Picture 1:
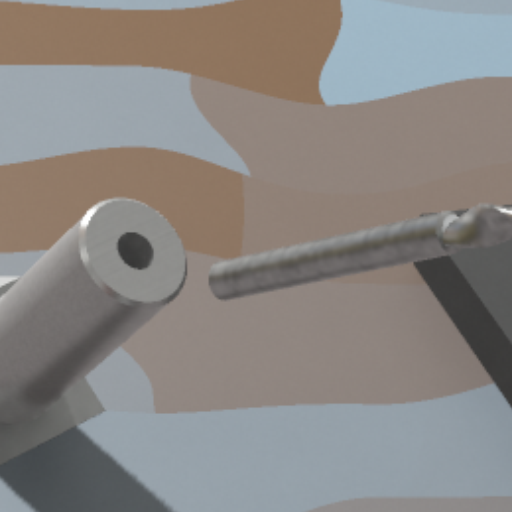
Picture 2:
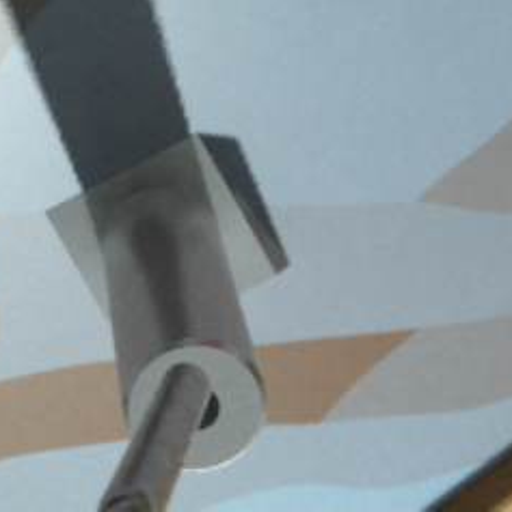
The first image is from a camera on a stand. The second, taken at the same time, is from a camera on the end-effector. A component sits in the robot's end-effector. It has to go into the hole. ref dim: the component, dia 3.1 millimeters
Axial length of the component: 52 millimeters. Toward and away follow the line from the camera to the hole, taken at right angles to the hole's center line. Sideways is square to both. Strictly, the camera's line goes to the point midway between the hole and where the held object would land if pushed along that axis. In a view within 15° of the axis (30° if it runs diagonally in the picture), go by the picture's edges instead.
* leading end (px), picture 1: (220,281)
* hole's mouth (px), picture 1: (135,250)
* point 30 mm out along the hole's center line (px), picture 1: (332,67)
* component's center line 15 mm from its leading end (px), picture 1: (363,251)
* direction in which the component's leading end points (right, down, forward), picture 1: [-0.61, 0.10, 0.79]
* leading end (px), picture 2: (186,386)
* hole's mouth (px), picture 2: (195,408)
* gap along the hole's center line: 9.0 mm
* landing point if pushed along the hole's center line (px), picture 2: (172,314)
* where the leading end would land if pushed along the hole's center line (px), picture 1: (164,329)
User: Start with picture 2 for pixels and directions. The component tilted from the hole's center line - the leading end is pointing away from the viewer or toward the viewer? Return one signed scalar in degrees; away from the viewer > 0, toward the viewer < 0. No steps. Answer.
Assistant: +17
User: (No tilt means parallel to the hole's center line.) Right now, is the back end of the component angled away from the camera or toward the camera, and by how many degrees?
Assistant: Toward the camera, 17 degrees
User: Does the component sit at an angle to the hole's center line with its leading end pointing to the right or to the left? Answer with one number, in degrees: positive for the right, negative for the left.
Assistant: +10
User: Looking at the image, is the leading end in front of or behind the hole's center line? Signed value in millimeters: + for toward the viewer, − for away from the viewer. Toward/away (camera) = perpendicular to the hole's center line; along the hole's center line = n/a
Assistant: +7.1
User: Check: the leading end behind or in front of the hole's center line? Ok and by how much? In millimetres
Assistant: in front, 7.1 mm
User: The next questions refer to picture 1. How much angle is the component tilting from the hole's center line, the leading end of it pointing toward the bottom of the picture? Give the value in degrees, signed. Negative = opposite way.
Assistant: -20
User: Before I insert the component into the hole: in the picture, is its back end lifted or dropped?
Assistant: Dropped
